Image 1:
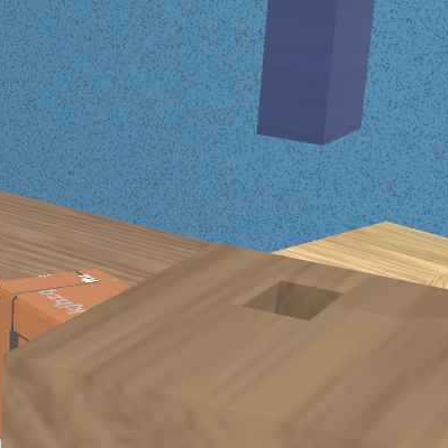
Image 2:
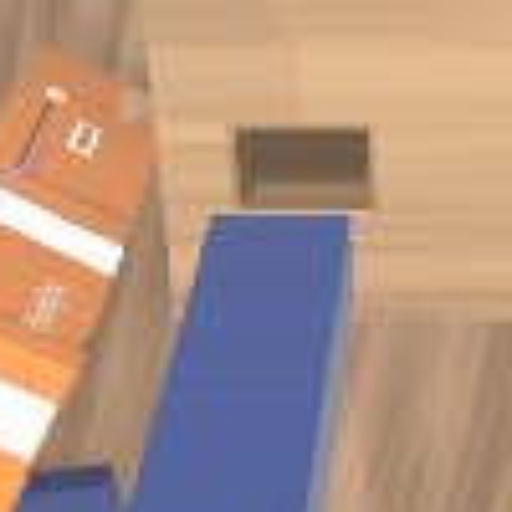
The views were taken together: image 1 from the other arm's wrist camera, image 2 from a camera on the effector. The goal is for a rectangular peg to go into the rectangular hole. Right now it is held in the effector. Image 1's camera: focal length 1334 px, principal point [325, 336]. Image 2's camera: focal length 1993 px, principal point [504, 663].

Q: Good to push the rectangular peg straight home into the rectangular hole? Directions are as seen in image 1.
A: Yes. It's lined up and straight, so slide it straight in.
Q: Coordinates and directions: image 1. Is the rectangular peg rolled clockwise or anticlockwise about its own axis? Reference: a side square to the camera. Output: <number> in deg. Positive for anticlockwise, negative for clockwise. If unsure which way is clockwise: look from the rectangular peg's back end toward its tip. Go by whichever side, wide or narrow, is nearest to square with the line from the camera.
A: -20
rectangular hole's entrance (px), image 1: [292, 295]
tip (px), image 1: [310, 131]
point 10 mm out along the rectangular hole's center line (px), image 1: [302, 198]
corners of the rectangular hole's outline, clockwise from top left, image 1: [237, 303], [281, 274], [344, 287], [305, 317]
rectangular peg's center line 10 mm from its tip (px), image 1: [320, 25]
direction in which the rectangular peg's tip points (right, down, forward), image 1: [-0.10, 0.94, 0.34]
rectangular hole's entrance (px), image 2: [302, 172]
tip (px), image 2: [283, 253]
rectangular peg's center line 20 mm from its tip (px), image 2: [259, 372]
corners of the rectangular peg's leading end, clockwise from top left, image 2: [211, 214], [350, 214], [354, 291], [218, 291]
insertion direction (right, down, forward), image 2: [0.00, -0.59, 0.81]
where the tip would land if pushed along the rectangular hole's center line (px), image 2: [301, 171]
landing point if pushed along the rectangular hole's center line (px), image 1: [294, 295]
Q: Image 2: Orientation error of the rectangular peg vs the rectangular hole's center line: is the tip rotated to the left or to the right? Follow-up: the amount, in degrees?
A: 0°
